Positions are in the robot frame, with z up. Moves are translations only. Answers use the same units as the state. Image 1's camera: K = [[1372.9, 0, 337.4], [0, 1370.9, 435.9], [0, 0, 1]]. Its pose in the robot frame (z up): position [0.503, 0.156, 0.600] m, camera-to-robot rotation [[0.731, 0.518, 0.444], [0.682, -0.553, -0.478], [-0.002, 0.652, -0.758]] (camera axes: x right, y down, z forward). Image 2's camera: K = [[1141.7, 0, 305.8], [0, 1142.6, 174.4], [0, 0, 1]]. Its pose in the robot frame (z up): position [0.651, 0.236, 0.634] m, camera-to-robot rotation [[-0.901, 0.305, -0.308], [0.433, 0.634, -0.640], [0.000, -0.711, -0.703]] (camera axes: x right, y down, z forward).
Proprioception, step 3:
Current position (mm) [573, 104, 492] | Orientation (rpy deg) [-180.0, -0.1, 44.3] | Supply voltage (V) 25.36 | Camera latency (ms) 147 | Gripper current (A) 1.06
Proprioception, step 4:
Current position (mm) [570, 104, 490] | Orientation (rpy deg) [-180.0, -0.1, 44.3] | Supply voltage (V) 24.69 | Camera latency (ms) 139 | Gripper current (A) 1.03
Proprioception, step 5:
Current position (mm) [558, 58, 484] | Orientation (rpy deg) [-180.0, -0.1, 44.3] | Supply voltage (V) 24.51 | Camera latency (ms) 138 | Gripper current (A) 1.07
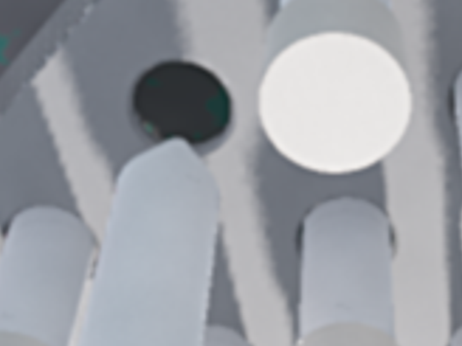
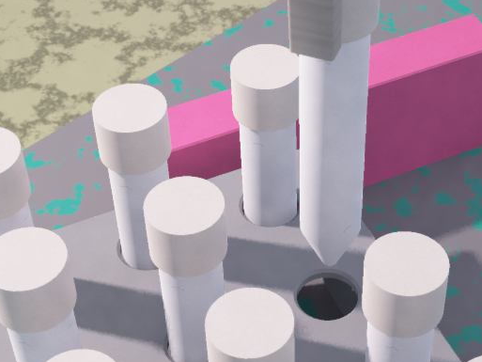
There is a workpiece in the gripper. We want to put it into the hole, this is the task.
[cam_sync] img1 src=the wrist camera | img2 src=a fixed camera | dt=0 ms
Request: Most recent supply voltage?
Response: 24.51 V
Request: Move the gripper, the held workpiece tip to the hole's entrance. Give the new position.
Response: [558, 57, 469]
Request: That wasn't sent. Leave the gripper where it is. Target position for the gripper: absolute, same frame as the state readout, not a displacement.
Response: [558, 58, 484]
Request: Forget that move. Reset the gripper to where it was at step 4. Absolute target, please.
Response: [570, 104, 490]
